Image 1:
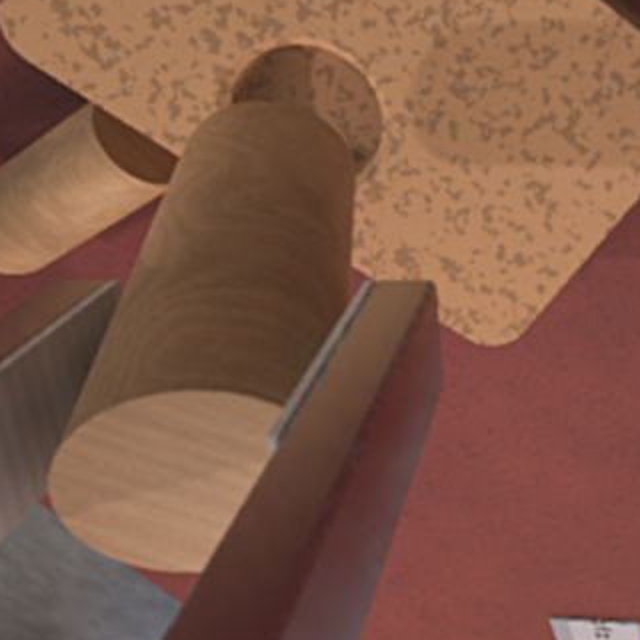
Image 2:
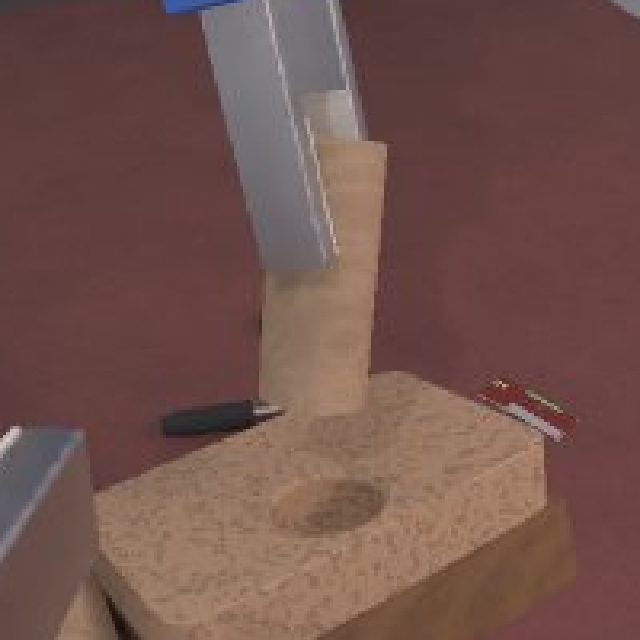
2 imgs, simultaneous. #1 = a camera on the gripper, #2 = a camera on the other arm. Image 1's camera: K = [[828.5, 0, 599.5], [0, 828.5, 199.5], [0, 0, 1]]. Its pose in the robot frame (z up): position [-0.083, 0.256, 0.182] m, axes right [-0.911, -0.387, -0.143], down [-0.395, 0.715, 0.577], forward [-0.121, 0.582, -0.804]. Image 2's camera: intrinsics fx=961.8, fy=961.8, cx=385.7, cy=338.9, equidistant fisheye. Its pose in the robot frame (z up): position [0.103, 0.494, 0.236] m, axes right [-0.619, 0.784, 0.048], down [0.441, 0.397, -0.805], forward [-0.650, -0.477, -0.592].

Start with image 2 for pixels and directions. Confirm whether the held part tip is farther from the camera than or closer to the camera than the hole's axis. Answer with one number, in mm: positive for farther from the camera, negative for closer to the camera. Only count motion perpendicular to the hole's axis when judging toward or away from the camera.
2.5
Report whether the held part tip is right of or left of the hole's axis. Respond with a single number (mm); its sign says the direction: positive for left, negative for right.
-1.7
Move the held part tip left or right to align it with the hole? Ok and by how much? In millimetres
left, 1.7 mm
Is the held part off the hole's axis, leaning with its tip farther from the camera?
no
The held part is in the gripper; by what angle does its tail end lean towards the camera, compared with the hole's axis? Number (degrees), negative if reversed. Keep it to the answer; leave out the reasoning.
-5
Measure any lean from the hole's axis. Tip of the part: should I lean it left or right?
Right.
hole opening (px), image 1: [304, 121]
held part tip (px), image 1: [271, 174]
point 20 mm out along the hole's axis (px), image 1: [274, 151]
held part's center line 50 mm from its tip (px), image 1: [227, 369]
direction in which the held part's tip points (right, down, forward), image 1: [-0.22, -0.52, 0.82]
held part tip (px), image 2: [312, 396]
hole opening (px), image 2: [326, 501]
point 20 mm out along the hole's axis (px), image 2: [314, 439]
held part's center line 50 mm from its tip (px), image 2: [325, 212]
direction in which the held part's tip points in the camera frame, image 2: [-0.08, 0.96, 0.27]
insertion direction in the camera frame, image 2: [0.13, 0.92, 0.38]
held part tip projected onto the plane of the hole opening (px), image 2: [331, 495]
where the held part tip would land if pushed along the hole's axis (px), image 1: [319, 123]
